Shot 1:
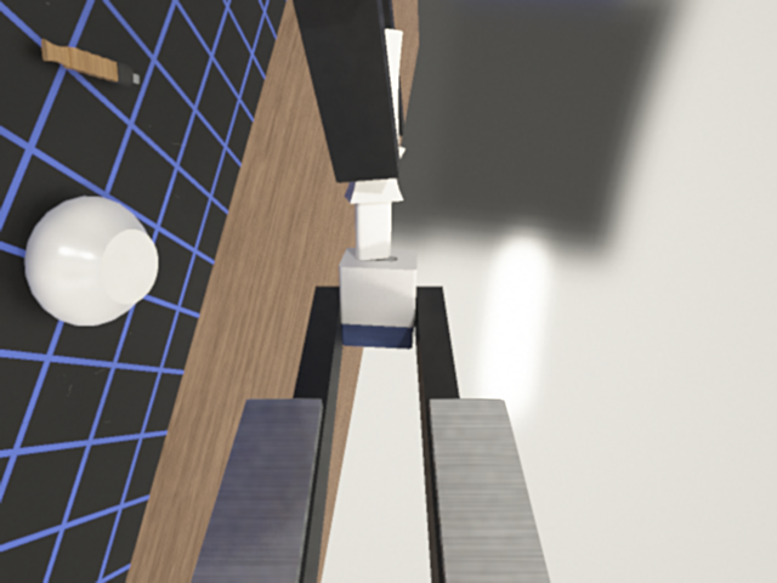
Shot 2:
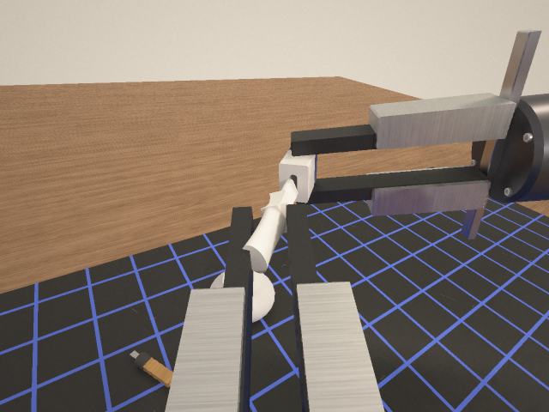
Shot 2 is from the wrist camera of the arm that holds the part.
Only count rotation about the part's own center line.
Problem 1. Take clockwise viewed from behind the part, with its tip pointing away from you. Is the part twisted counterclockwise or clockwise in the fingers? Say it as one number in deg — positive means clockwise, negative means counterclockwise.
-21
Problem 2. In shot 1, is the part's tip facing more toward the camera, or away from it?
away
